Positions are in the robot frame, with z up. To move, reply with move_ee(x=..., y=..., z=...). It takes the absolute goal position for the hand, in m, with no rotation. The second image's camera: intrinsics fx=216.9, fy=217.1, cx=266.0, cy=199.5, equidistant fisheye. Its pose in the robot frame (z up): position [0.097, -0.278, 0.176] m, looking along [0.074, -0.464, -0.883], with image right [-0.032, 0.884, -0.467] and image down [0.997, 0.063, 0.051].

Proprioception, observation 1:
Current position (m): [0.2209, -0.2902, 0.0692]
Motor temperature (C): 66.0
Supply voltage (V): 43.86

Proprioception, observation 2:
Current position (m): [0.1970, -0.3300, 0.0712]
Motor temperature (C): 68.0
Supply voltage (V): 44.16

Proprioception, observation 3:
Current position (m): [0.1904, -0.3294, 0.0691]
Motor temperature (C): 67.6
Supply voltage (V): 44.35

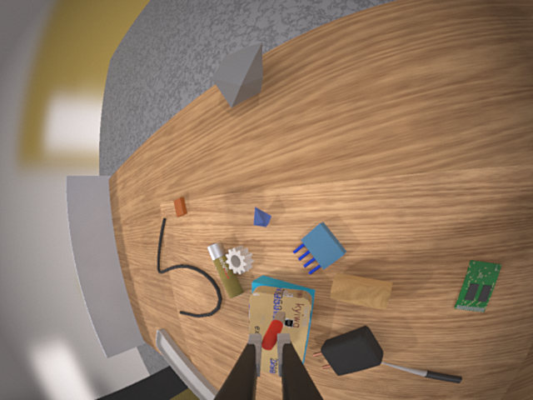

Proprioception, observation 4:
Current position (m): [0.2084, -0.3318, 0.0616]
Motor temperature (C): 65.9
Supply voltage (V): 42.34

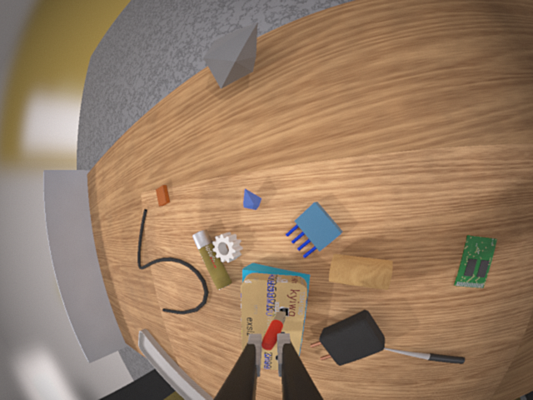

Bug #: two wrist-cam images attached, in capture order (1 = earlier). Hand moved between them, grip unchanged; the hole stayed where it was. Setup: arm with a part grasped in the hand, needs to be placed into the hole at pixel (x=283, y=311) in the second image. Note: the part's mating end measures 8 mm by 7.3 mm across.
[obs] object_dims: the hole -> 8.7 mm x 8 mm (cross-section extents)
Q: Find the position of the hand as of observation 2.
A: [0.1970, -0.3300, 0.0712]
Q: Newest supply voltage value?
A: 42.34 V
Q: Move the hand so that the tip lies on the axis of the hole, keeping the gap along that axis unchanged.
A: move_ee(x=0.2131, y=-0.3305, z=0.0611)
